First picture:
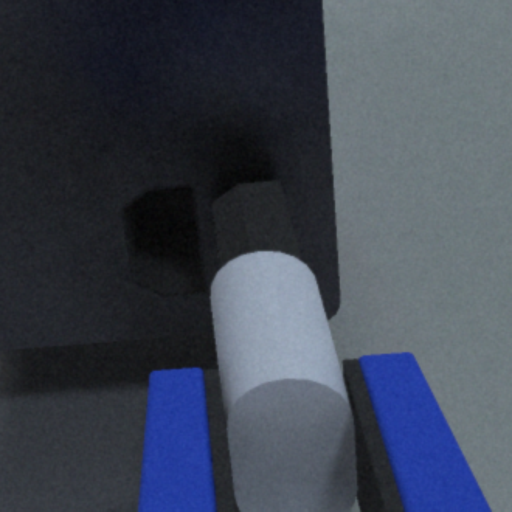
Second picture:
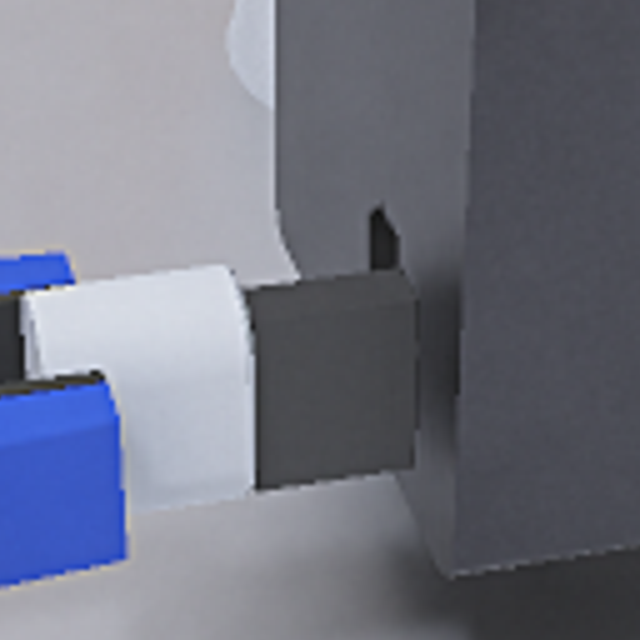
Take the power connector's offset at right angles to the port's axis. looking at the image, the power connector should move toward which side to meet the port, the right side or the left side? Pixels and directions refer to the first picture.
the left side
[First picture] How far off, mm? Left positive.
-11.3 mm
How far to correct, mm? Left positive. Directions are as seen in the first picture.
11.3 mm
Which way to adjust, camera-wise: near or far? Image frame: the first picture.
Far.
